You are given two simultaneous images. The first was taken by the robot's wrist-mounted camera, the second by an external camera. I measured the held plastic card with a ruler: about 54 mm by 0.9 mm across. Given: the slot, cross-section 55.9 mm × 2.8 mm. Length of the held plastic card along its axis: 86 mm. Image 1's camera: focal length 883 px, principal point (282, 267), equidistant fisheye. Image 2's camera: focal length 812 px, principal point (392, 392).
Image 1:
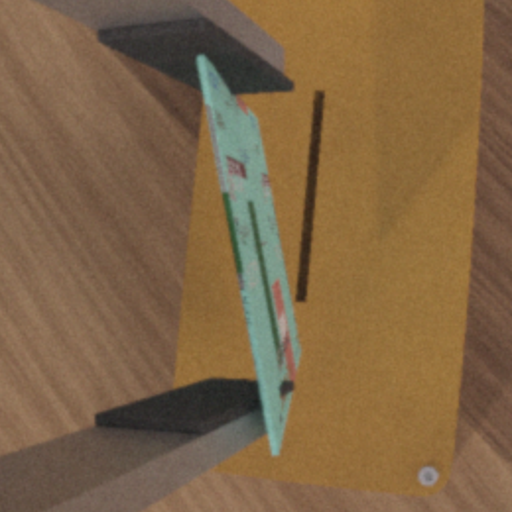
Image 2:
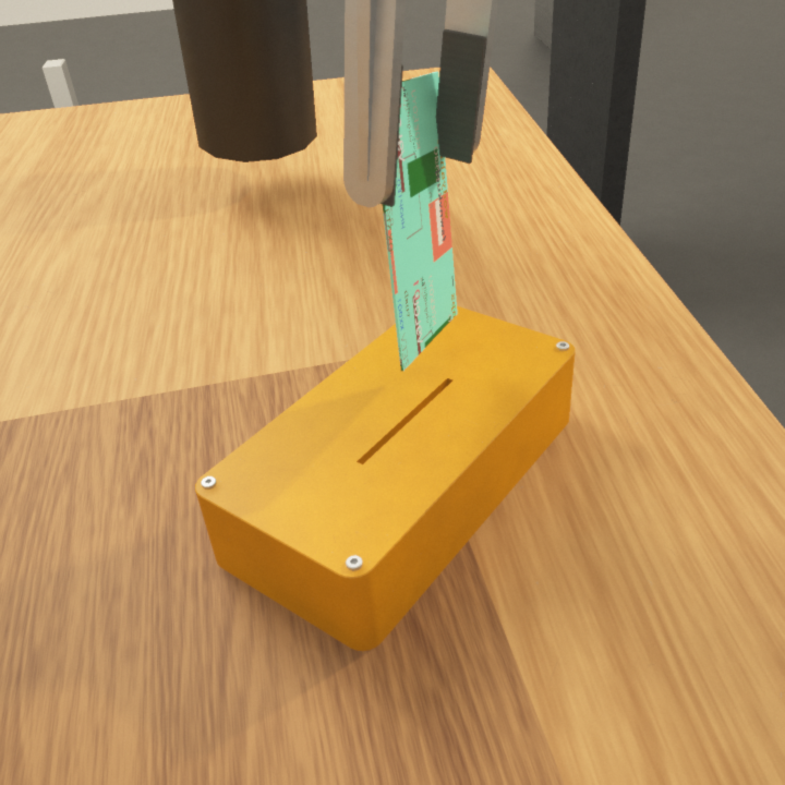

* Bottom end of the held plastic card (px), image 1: (277, 235)
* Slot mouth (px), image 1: (310, 194)
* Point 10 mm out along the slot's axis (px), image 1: (303, 186)
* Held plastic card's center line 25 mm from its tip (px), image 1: (269, 239)
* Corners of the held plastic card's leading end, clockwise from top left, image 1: (254, 125), (258, 124), (300, 345), (296, 345)
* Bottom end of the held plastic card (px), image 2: (431, 340)
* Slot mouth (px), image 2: (407, 418)
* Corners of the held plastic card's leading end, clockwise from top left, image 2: (454, 315), (456, 315), (405, 370), (402, 369)
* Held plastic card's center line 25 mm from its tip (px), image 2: (424, 271)
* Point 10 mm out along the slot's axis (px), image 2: (406, 396)
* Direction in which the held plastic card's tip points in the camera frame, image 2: [0.11, 0.90, 0.41]
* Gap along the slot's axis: 25.9 mm
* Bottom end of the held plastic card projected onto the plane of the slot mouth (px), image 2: (433, 399)
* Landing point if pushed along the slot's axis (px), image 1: (299, 249)
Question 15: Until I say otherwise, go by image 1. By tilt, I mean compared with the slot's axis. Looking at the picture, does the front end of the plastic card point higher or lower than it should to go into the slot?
higher
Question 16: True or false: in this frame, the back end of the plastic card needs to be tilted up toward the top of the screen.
True
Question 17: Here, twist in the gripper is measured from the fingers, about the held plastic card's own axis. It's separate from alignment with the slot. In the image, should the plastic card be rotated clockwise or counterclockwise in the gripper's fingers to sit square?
clockwise
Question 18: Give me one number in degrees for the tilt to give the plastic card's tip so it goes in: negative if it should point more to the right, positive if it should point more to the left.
-9°
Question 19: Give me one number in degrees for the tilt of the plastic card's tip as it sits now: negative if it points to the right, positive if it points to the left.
+9°
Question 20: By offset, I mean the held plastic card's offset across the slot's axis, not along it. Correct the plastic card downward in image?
No
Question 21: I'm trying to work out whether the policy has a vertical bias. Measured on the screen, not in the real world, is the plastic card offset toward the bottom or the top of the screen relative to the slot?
Bottom
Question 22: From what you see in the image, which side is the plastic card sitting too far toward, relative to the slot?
The left
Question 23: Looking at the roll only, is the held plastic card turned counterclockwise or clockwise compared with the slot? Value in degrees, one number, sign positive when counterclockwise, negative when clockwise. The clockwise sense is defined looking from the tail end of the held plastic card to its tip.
15
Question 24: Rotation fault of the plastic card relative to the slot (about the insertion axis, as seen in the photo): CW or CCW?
CCW
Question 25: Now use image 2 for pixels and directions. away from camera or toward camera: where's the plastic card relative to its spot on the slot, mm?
away from camera, 10.6 mm
